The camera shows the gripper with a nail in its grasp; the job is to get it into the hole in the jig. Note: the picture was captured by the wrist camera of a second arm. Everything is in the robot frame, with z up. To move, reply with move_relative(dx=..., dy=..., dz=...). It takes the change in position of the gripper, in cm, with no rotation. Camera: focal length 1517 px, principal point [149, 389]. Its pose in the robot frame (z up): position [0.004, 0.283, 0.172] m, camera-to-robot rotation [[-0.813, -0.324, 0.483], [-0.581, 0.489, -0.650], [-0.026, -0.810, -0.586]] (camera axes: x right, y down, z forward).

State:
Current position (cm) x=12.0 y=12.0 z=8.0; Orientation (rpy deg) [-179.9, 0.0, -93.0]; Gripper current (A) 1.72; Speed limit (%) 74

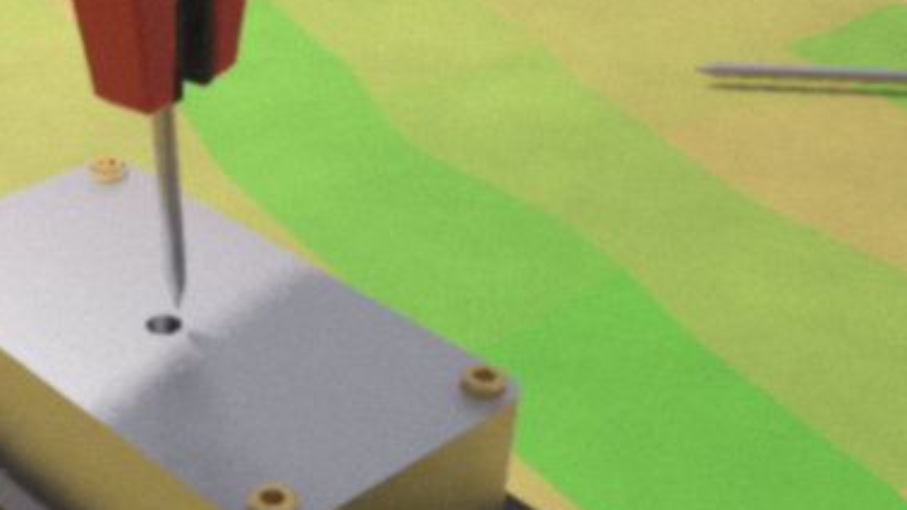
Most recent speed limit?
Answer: 74%
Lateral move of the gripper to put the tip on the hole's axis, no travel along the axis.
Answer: move_relative(dx=0.2, dy=0.1, dz=0.0)
